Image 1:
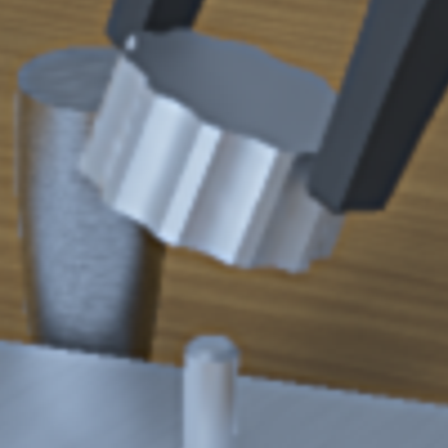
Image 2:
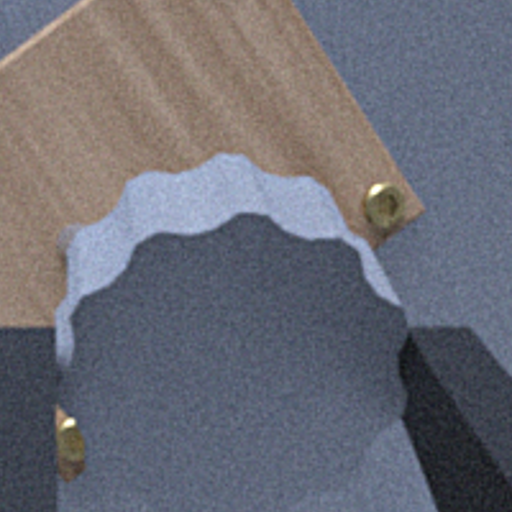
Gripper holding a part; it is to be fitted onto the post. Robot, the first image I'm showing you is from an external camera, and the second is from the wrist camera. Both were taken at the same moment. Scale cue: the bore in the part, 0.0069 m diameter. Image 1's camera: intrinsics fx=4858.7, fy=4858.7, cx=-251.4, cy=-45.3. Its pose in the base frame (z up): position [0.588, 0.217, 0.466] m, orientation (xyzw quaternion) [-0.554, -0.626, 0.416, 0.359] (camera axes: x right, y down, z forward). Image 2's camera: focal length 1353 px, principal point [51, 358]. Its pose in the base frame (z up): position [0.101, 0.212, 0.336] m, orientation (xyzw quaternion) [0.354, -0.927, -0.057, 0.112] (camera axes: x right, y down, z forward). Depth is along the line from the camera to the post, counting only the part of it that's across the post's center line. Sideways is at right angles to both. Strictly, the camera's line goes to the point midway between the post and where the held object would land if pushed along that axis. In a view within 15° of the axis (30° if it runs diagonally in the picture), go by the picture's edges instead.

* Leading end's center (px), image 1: [205, 203]
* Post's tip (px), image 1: [212, 343]
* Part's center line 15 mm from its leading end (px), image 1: [248, 95]
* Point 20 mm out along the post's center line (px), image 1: [216, 197]
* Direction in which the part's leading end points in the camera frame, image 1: [-0.31, 0.88, 0.35]
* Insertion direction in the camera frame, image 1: [0.01, 0.92, 0.40]
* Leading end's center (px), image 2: [215, 307]
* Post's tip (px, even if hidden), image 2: [155, 288]
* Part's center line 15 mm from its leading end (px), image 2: [232, 377]
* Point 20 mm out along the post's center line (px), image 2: [204, 315]
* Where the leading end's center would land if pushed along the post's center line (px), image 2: [168, 283]
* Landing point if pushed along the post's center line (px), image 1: [201, 340]

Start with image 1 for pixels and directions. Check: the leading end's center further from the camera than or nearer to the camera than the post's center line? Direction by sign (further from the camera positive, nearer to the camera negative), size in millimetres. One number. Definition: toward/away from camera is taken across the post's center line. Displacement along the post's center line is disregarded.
1

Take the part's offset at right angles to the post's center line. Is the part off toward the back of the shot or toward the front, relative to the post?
Toward the back

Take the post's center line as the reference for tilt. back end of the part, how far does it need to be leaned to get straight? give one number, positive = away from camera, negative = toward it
-4°

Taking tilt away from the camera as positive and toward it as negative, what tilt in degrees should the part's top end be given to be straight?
-4°
